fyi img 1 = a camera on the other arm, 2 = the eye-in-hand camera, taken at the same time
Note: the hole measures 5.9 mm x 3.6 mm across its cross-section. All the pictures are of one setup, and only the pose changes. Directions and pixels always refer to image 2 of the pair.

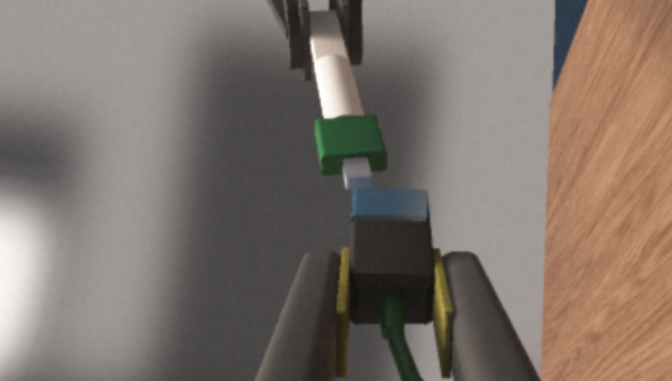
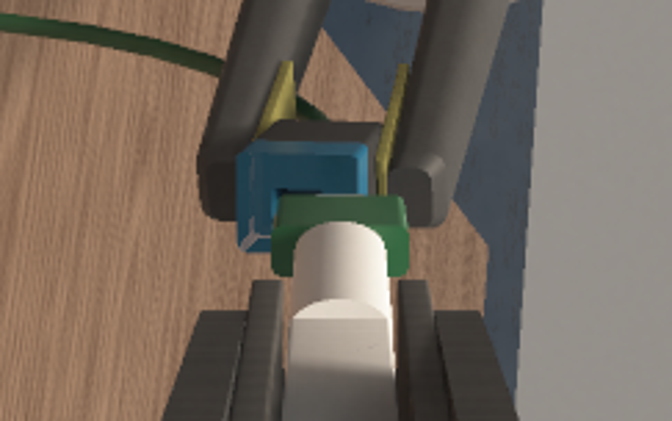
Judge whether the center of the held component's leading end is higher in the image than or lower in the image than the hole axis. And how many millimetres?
Higher, 2 mm
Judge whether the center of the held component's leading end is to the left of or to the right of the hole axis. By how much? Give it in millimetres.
Right, 6 mm
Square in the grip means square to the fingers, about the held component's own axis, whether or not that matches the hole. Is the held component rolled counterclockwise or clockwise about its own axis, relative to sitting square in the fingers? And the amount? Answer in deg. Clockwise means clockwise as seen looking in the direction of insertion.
0.0°
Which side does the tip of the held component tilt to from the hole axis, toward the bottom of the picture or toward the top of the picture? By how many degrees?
Up, 0.3°
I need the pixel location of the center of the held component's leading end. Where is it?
[340, 205]
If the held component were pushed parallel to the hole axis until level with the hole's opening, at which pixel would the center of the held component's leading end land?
[350, 191]

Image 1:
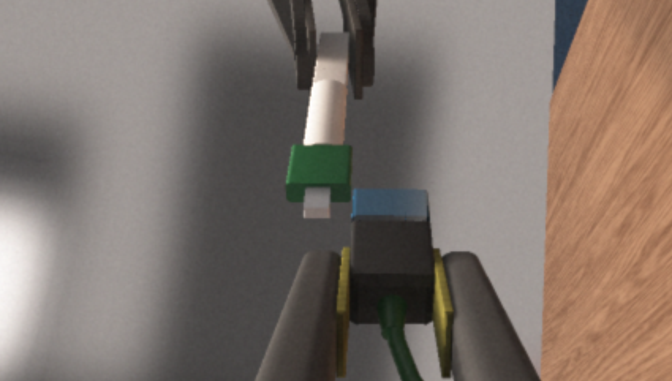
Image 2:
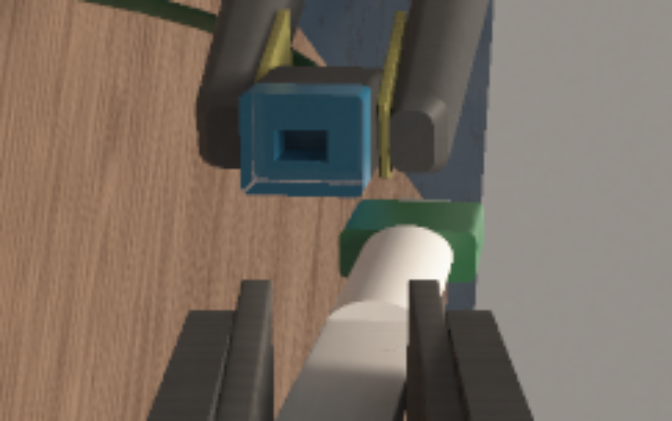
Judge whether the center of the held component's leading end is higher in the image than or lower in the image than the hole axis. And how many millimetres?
Lower, 6 mm
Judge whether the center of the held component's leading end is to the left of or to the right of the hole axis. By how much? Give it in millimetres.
Right, 15 mm
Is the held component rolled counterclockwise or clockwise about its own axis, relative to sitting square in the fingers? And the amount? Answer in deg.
0.0°
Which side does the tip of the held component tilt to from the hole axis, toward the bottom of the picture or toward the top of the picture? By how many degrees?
0.0°
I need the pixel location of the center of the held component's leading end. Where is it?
[425, 210]
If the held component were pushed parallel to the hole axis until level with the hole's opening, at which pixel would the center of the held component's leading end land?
[430, 198]

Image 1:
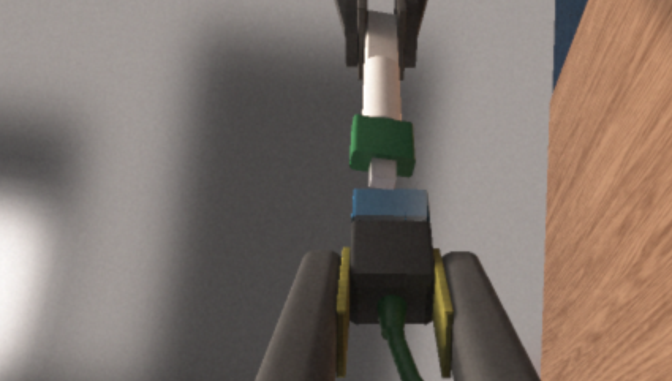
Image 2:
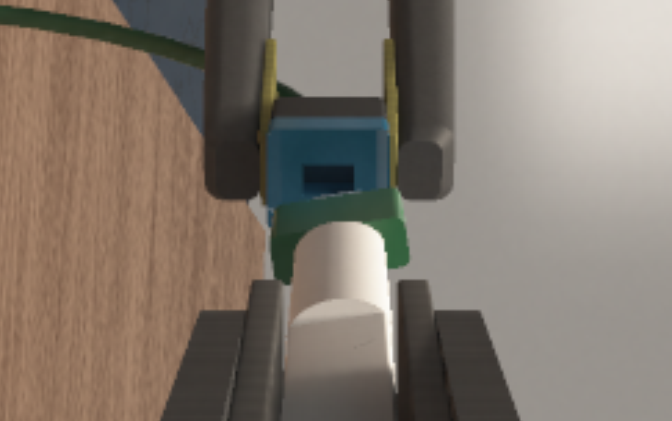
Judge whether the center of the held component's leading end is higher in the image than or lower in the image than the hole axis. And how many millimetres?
Lower, 1 mm
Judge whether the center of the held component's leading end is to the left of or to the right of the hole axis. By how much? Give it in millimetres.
Right, 1 mm
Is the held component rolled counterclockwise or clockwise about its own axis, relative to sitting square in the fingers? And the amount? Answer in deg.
Counterclockwise, 9.1°
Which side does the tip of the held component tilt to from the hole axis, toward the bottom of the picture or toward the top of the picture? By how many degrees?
0.0°
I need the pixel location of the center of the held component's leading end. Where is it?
[339, 205]
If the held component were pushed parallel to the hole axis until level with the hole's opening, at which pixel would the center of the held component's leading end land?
[339, 185]

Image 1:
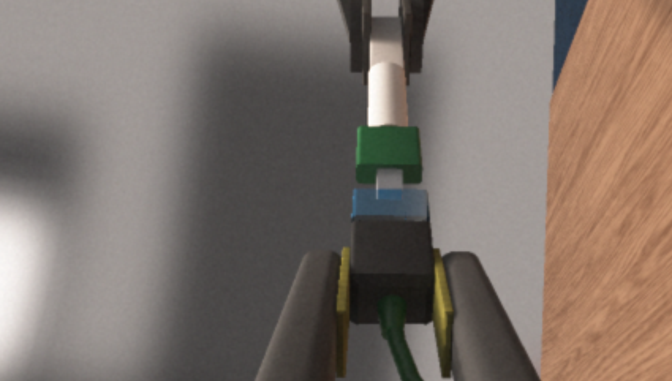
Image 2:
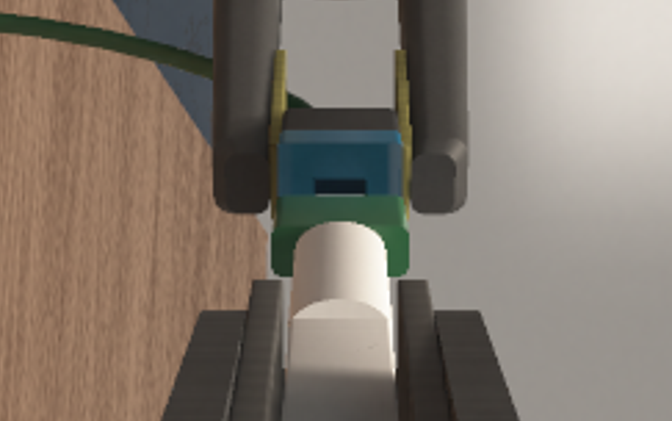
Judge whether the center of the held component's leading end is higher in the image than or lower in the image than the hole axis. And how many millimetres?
0 mm
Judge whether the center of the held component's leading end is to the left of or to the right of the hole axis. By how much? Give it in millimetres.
0 mm
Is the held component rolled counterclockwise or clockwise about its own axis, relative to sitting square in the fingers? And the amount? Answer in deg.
0.0°
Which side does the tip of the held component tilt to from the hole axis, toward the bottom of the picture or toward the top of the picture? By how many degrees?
0.0°
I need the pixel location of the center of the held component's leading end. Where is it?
[340, 205]
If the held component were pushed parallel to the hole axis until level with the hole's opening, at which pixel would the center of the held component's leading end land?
[340, 193]
